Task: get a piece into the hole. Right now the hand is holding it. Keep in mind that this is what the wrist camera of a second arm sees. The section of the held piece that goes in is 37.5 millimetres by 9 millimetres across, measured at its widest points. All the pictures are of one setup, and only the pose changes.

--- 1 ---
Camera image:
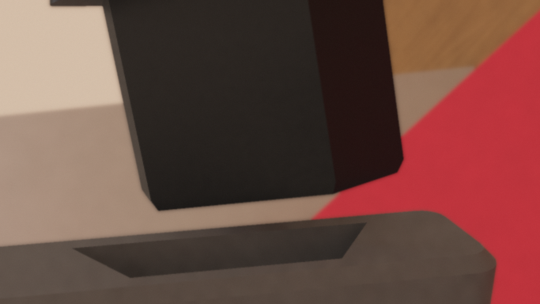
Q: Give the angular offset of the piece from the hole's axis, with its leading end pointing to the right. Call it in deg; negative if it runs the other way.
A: 9.8

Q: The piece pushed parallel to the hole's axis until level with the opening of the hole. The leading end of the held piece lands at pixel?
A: (251, 225)

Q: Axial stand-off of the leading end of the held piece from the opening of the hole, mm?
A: 4.3 mm

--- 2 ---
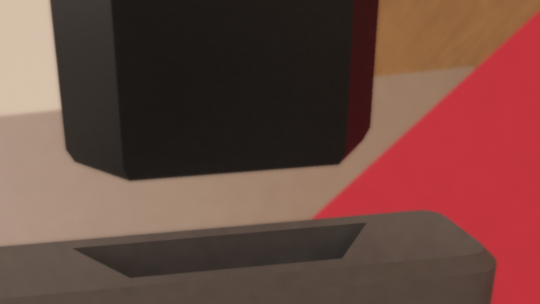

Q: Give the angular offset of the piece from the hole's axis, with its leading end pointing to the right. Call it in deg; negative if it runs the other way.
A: 0.0

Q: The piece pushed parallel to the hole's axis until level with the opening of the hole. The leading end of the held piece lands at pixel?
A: (229, 250)

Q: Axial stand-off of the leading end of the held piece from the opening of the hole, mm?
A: 11.4 mm

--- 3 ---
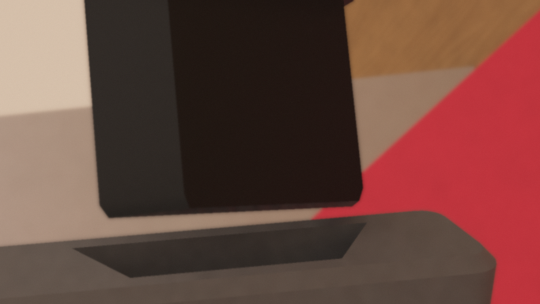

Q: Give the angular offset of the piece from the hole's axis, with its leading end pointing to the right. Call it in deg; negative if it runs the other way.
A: 5.0

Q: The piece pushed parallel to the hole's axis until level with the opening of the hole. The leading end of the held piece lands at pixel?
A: (259, 247)

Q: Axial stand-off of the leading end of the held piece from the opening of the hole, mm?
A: 5.2 mm

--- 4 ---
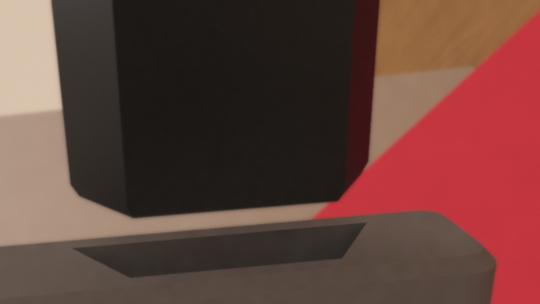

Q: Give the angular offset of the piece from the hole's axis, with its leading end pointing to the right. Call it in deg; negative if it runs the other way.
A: -0.1

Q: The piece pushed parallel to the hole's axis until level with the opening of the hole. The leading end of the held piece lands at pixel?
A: (230, 250)

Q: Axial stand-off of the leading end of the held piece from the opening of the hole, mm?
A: 7.0 mm

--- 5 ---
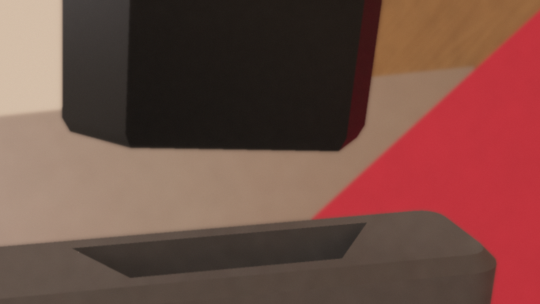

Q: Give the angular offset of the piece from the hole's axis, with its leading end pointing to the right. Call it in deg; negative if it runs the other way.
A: -5.1

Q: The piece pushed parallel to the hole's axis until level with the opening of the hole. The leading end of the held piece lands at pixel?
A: (229, 250)

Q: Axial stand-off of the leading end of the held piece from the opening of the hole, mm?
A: 13.8 mm

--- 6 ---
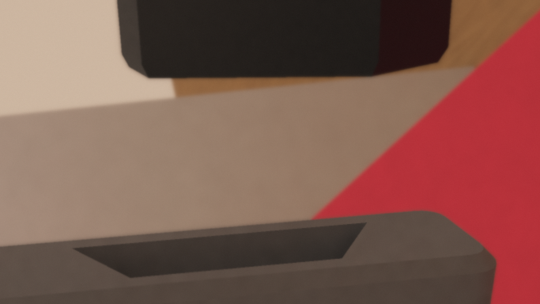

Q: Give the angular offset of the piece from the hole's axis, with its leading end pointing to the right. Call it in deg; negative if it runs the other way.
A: 1.5

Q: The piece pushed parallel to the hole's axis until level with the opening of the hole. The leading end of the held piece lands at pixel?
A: (261, 252)

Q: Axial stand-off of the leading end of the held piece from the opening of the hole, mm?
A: 21.8 mm
